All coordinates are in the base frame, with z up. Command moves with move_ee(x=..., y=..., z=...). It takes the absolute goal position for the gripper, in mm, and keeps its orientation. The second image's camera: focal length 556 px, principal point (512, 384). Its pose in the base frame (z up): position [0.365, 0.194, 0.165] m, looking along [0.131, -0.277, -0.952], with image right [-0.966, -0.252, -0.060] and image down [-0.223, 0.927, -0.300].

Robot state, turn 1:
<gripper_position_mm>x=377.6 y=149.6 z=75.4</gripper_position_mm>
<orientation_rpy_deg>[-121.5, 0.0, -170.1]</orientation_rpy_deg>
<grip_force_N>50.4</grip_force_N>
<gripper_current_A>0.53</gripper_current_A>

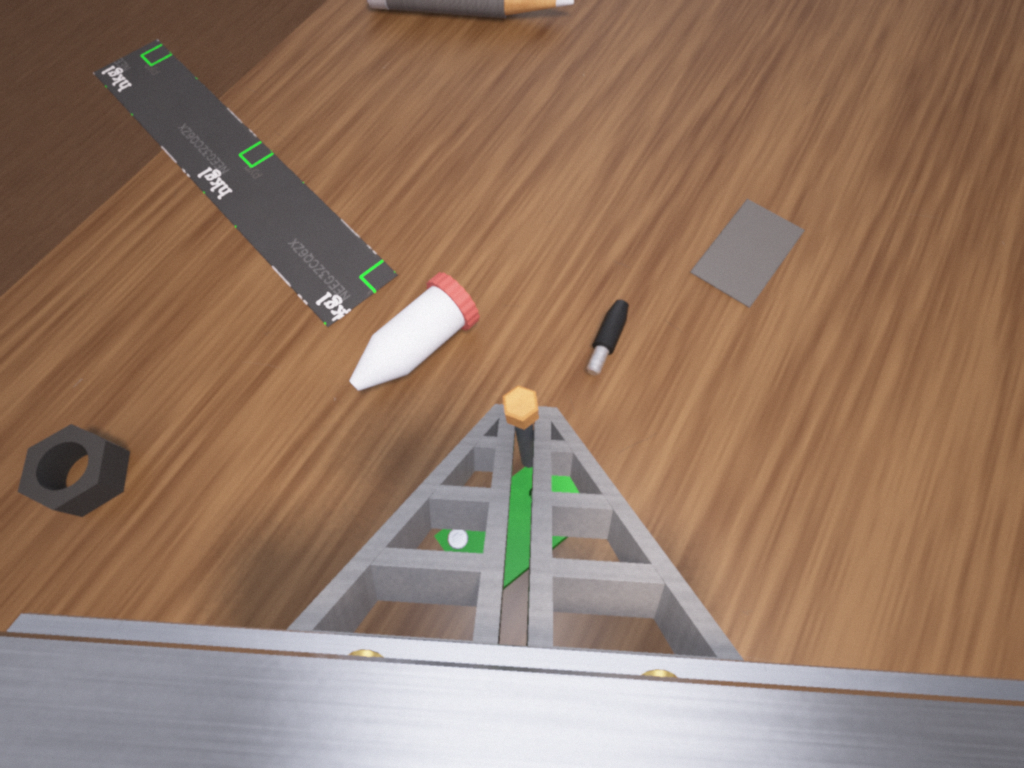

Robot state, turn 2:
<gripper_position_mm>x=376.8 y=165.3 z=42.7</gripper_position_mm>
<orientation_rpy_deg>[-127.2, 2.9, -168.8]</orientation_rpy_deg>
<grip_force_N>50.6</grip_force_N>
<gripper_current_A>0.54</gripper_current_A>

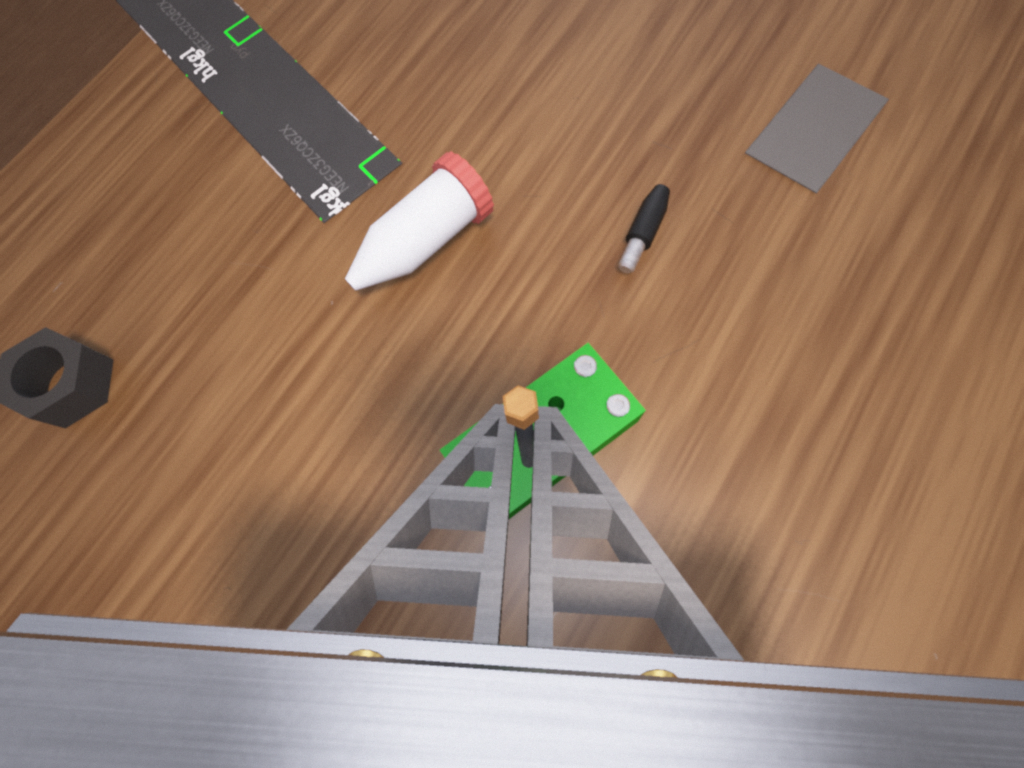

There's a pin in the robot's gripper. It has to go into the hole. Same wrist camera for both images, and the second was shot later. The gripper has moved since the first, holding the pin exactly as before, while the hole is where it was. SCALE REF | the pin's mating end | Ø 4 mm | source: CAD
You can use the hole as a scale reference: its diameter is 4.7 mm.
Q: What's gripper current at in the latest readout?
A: 0.54 A
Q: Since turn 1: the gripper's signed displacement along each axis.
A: x=-0.8 y=15.7 z=-32.7
